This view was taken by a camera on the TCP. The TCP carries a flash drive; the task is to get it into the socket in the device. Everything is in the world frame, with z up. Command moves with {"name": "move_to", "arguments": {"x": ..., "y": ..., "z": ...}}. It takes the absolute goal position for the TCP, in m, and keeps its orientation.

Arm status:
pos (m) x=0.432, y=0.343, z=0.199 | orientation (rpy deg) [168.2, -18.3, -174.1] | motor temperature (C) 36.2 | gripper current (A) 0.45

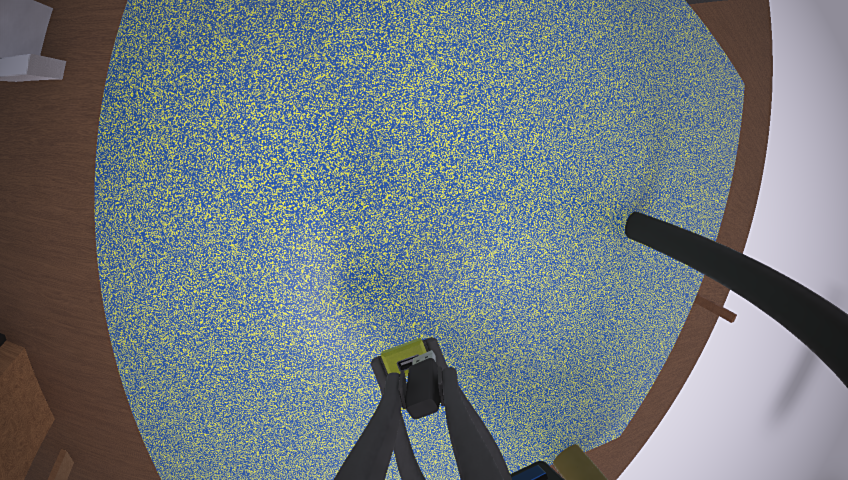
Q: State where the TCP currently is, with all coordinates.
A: x=0.432, y=0.343, z=0.199
